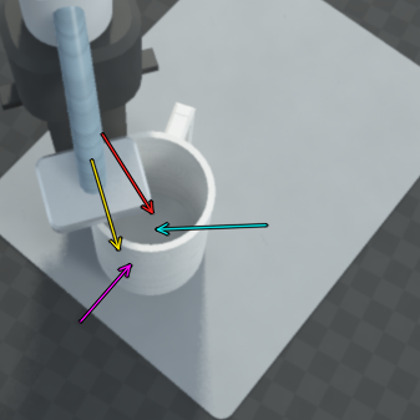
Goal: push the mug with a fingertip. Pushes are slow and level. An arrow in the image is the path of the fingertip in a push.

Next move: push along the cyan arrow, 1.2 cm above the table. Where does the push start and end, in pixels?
From (266, 225) to (157, 229)

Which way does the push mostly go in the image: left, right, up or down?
left

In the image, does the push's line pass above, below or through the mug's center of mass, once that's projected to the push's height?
Through it

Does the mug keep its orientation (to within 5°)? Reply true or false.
true
